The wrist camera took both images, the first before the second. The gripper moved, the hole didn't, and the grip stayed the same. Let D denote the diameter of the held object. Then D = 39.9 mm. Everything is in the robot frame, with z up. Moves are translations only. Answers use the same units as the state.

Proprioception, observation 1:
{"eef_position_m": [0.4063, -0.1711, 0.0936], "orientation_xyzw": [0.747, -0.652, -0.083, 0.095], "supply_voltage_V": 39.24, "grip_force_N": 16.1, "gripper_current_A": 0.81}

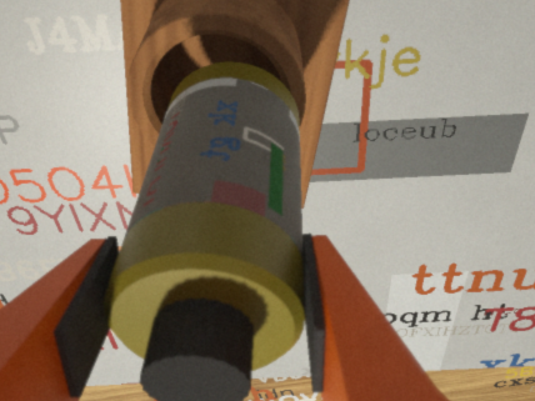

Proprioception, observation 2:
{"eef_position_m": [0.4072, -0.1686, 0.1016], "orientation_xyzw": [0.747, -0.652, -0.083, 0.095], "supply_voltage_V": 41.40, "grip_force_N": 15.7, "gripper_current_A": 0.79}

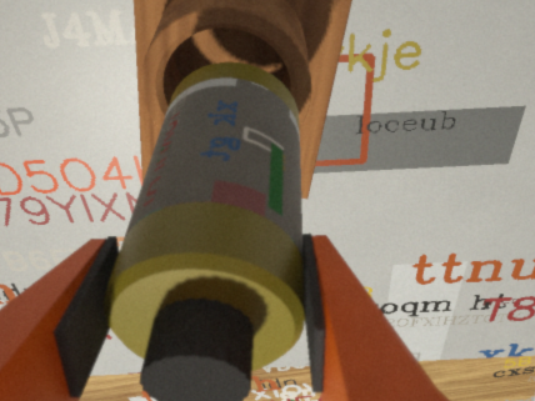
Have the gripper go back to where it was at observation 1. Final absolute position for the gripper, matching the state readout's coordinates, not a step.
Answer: [0.4063, -0.1711, 0.0936]
